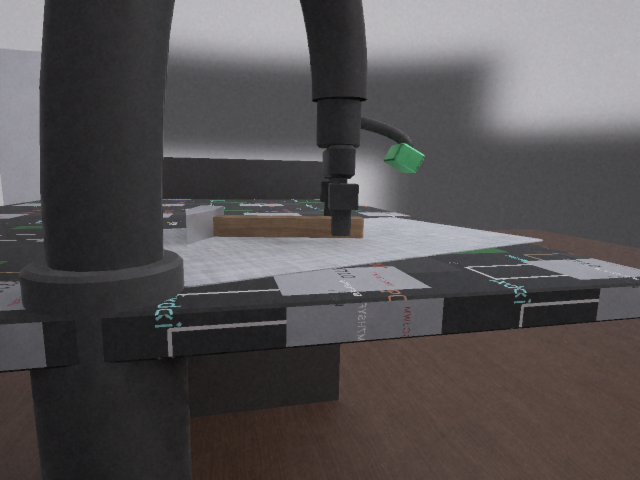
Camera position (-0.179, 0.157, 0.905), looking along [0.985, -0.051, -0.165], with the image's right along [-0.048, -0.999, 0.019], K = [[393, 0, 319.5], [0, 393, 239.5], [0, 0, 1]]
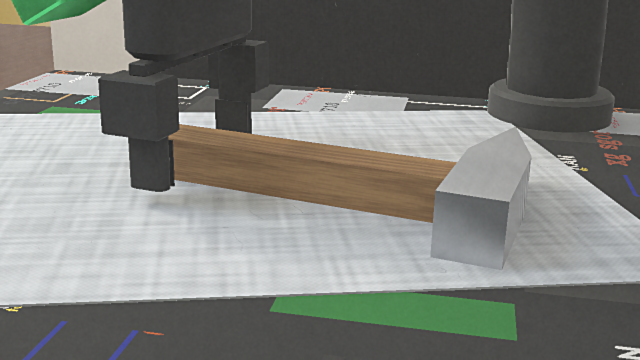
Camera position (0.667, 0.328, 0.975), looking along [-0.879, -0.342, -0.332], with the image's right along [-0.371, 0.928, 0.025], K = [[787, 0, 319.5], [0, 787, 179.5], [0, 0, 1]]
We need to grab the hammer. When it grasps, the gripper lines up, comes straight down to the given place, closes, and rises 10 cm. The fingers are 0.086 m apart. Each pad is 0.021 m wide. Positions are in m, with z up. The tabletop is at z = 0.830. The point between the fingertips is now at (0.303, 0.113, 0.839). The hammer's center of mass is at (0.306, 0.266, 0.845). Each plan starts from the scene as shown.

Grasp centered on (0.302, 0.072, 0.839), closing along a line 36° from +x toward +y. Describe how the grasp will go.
It slips out as the fingers close.

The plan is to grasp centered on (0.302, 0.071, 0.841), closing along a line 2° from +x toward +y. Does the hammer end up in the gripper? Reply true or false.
false
